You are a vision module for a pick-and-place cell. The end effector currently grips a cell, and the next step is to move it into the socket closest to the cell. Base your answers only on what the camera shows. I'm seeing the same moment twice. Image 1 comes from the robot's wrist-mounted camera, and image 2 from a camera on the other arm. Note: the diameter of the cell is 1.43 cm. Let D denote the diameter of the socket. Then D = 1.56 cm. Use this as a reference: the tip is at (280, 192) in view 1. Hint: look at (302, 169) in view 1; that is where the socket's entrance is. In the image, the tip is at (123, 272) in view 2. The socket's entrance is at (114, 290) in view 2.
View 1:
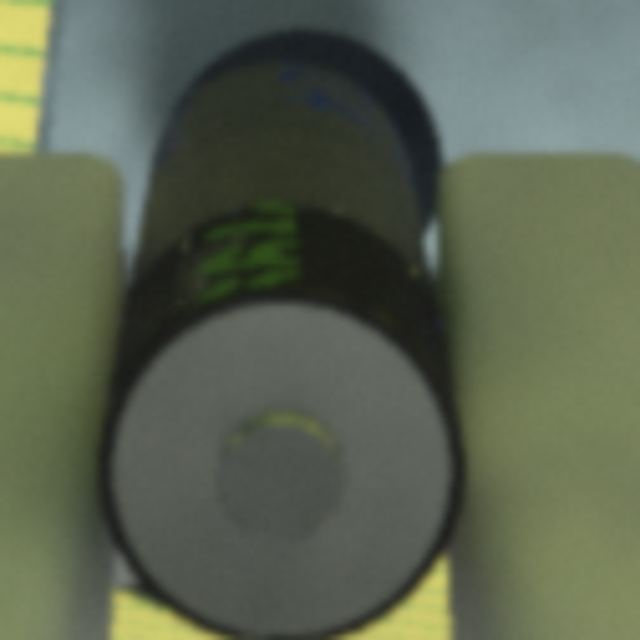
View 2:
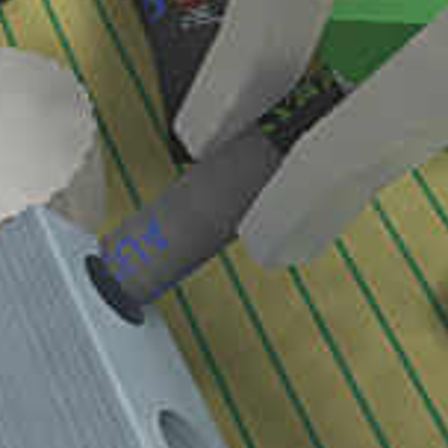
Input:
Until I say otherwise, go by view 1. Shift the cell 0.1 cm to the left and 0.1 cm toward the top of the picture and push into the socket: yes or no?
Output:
No. That move goes the wrong way. Move the cell 0.1 cm to the right and 0.1 cm toward the top of the picture. Then slide it straight in.
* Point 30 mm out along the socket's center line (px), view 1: (306, 318)
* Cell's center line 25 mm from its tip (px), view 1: (280, 308)
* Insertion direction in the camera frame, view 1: [0.00, -0.05, 1.00]
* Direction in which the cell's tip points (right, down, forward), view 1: [0.00, -0.03, 1.00]
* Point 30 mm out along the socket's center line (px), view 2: (247, 185)
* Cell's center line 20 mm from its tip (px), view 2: (213, 204)
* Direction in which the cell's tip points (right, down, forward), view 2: [-0.78, 0.59, 0.22]
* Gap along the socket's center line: 0.3 cm
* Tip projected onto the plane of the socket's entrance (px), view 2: (109, 283)
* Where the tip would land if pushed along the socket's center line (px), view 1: (280, 178)

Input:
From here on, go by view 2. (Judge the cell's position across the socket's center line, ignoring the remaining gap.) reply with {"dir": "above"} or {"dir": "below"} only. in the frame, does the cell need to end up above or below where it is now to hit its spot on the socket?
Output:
{"dir": "below"}

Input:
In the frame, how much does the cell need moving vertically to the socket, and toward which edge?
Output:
1 mm, toward the bottom edge
